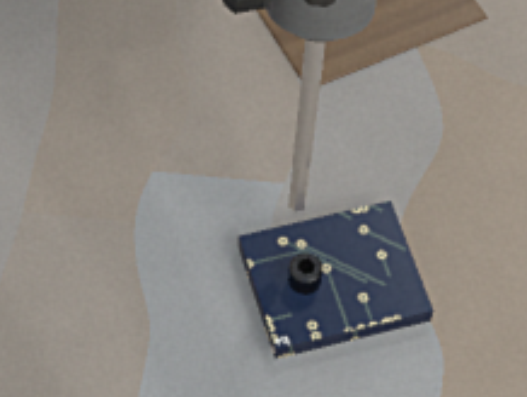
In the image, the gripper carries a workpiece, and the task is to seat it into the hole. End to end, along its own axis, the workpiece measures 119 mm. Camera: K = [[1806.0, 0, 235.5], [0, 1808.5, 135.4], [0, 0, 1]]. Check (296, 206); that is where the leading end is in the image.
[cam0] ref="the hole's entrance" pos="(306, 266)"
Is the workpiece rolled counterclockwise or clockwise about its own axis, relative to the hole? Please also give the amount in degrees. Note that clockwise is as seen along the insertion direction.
Unclear from this view: probably between 31° clockwise and 5° counterclockwise. A closer look or another angle would help.
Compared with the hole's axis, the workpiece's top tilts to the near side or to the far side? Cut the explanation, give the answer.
Far side
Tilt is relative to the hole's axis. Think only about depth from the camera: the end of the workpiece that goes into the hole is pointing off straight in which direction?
Toward the camera
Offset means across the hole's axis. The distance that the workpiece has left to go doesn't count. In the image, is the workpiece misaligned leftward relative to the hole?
Yes
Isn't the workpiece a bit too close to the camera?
No
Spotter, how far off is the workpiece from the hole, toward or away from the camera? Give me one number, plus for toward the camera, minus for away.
-7.0 mm
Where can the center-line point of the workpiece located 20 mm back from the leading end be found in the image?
(306, 117)
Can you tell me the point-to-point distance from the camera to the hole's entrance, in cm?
29.9 cm
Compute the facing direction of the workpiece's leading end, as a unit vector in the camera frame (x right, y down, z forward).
[-0.05, 0.71, 0.70]
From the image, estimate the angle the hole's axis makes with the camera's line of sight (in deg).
30
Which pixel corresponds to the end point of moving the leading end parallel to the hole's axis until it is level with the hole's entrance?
(294, 228)
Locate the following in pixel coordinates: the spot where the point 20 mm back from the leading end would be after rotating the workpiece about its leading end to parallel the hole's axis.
(303, 137)
